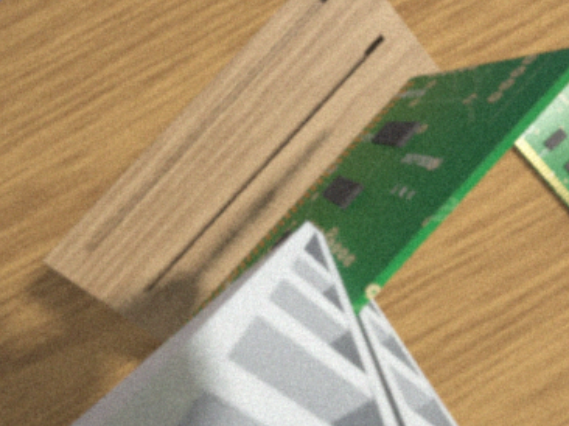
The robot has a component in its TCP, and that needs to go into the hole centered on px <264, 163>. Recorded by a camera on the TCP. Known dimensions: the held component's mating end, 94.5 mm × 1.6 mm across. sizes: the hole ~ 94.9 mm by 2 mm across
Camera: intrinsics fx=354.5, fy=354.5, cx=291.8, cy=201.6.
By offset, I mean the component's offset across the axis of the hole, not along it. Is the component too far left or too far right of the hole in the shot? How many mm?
Left, 2.9 mm
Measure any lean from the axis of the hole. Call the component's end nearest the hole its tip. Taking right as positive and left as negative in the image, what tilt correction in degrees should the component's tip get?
2°
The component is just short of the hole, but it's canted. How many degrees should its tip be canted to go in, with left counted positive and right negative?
-2°
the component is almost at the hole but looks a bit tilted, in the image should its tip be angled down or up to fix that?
its tip should be angled down.
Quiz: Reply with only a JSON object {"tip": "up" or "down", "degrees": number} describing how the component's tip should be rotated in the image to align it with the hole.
{"tip": "down", "degrees": 2}
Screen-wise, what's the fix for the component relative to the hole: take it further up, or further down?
Take it further up on the screen.
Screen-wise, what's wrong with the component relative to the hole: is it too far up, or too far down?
It's too far down on the screen.
